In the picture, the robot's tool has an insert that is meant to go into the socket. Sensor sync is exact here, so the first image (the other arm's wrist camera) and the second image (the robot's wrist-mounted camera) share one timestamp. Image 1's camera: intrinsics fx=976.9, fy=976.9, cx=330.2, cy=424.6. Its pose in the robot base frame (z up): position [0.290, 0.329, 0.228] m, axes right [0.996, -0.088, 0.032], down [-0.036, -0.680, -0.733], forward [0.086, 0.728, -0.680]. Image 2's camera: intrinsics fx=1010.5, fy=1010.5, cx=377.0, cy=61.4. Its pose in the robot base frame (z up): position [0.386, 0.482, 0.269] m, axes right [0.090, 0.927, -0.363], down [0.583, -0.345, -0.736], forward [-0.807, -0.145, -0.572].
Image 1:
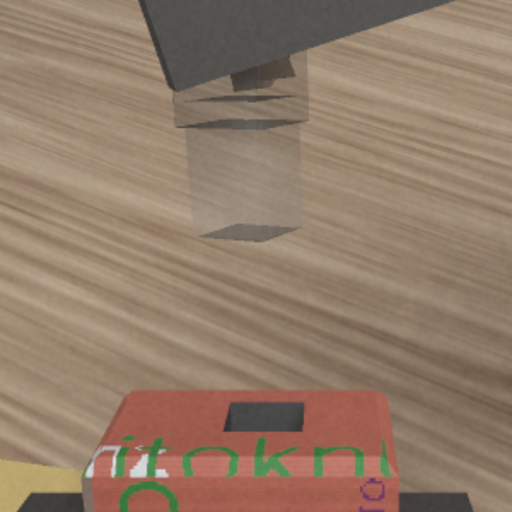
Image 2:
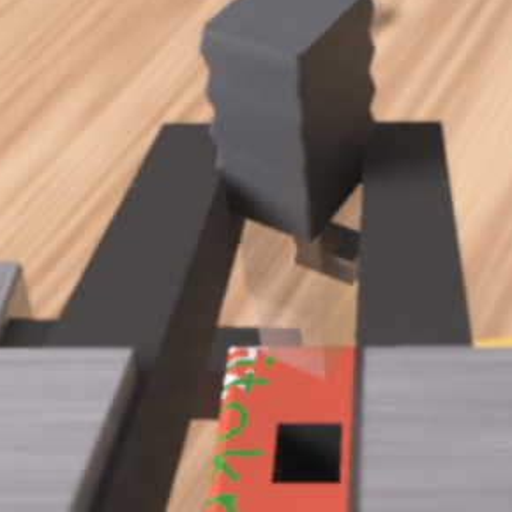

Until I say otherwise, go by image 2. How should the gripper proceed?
Twist the insert 27° counterclockwise, as seen from its rear end. Shift the insert 2.2 mm left and 1.2 mm closer to the camera. Then slide it straight in.
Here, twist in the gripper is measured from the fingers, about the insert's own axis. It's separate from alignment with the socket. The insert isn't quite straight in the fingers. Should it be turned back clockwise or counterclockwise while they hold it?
It should be turned back counterclockwise, 27 degrees.
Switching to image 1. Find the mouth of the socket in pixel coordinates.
(265, 416)
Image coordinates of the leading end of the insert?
(249, 232)
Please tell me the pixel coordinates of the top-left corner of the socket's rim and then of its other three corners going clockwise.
(230, 402), (304, 402), (302, 431), (222, 431)
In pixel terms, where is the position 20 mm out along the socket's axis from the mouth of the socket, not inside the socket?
(261, 272)
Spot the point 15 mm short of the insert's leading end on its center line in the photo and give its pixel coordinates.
(242, 110)
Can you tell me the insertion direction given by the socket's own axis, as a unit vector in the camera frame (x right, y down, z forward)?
[0.00, 0.92, 0.39]
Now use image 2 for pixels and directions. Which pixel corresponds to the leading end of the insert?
(311, 341)
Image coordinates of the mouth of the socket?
(307, 452)
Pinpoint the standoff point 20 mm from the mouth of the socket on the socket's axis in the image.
(299, 371)
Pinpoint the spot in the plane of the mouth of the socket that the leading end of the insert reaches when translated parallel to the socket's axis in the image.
(321, 443)
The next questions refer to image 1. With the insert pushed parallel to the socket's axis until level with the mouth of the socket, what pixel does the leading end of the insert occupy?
(255, 410)
